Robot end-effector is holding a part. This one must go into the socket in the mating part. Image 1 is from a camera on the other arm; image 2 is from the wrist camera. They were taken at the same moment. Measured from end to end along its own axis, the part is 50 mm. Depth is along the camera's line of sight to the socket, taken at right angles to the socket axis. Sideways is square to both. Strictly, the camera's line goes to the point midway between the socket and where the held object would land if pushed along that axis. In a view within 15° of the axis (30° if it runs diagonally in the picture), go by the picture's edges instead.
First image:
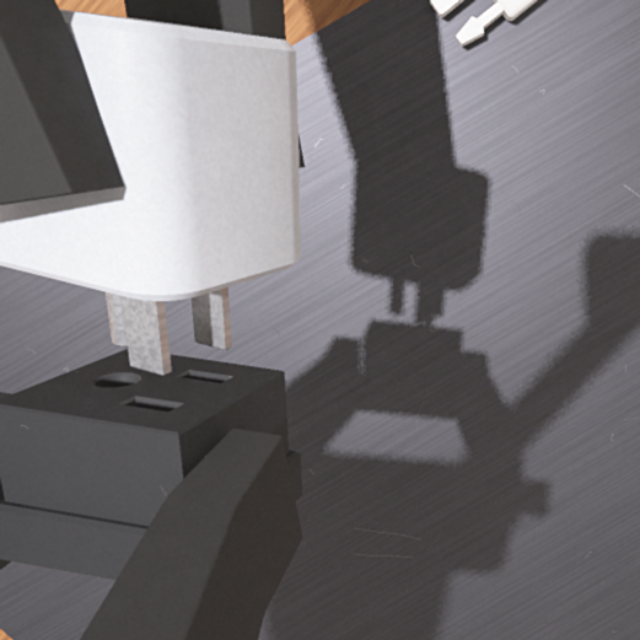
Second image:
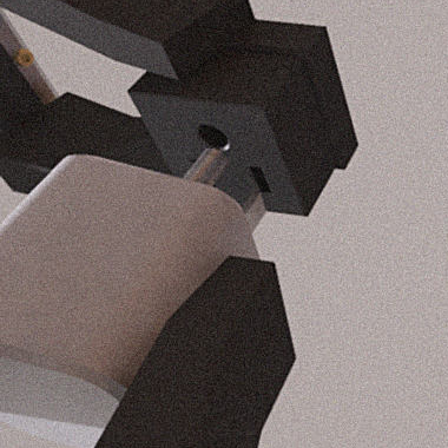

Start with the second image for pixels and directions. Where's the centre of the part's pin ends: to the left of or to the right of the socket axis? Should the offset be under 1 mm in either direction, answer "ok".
Right
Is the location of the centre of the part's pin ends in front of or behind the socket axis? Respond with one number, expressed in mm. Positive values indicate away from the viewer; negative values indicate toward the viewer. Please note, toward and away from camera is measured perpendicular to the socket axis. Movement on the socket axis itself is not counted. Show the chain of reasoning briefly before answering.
The second image: tip at [225, 175], socket at [222, 159]
The first image: tip at [158, 351], socket at [150, 384]
Let g be the gap along the axis, d the offset away from the second image's camera, and s the offset to the right in the second image
s ≈ 2.1 mm
In the second image it looks 2.5 mm out along the axis: 0.82 g + 0.58 d = 2.5
In the first image it looks 5.4 mm out along the axis: 0.93 g - 0.35 d + 0.06 s = 5.4
Solving: g = 4.8 mm, d = -2.4 mm
So: -2.4
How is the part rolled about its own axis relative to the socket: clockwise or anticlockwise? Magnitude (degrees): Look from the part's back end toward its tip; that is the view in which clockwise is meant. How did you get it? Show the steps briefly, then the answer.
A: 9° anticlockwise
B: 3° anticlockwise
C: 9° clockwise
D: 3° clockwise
Across its tip, its midline runs from [190, 167] to [259, 184]
Matched to the socket, that would run from [192, 170] to [258, 181]
So it's rolled about 9° clockwise
So: C
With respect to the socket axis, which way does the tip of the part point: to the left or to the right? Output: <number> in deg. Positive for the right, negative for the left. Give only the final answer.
0
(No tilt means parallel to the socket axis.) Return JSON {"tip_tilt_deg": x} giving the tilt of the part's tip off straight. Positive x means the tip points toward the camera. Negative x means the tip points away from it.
{"tip_tilt_deg": 3}
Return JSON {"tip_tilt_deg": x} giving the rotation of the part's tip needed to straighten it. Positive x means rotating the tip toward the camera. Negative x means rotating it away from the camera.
{"tip_tilt_deg": -3}
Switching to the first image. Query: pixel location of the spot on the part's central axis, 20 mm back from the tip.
[145, 230]
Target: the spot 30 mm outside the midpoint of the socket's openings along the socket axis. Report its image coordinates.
[128, 197]
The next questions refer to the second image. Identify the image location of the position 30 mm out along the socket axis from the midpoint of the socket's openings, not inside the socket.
[136, 275]
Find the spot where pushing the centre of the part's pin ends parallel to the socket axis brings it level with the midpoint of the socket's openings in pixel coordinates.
[236, 159]
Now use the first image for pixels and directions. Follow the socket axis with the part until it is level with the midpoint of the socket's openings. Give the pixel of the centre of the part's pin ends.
[161, 377]
